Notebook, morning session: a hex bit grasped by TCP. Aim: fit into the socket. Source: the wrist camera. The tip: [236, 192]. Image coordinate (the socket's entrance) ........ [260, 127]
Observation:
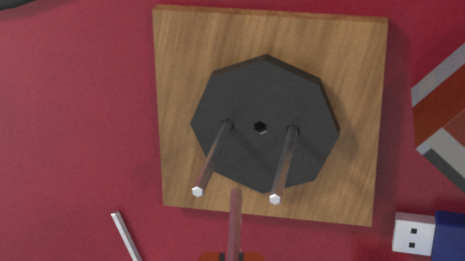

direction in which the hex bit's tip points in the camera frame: [0.00, -0.45, 0.89]
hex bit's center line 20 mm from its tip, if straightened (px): [218, 243]
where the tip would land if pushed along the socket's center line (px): [263, 116]

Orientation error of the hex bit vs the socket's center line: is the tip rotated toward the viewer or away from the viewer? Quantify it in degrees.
0 degrees

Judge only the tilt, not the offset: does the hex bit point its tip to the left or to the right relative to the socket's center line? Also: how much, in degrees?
left, 10 degrees

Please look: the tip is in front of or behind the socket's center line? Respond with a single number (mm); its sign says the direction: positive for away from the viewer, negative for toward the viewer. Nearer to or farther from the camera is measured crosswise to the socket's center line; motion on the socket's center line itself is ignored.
-3.9
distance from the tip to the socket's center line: 3.9 mm
